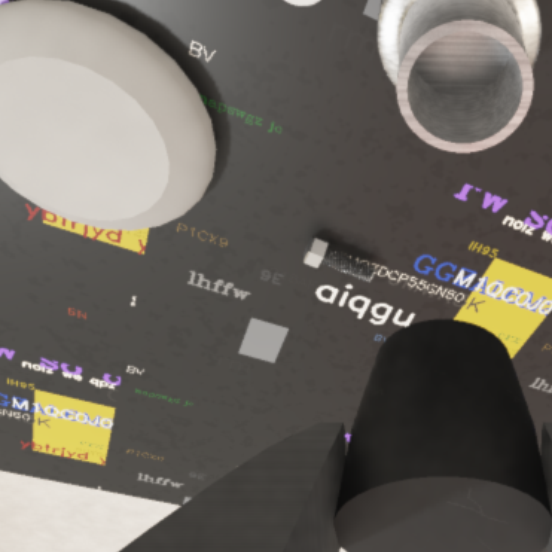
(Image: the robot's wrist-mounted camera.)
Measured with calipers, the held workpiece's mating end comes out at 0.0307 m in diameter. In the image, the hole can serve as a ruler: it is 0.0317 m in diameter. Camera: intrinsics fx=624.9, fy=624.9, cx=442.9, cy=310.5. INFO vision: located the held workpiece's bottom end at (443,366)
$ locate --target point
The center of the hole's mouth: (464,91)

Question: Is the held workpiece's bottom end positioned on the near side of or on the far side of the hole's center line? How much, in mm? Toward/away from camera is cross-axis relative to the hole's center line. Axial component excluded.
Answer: far side, 12 mm

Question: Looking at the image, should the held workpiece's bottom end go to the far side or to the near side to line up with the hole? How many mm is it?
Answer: near side, 12 mm

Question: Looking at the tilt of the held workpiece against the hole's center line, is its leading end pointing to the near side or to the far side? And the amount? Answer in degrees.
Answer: near side, 1°
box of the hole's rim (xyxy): [407, 32, 522, 143]
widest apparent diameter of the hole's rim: 116 px
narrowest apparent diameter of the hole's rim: 111 px
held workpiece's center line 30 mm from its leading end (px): (443,518)
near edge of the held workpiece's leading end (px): (438,319)
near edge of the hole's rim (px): (462,31)
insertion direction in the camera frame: [-0.02, -0.69, 0.72]
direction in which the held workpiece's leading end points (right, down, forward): [0.00, -0.70, 0.71]
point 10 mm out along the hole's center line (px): (466,107)
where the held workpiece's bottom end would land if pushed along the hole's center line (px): (436,133)
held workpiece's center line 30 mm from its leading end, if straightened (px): (447,516)
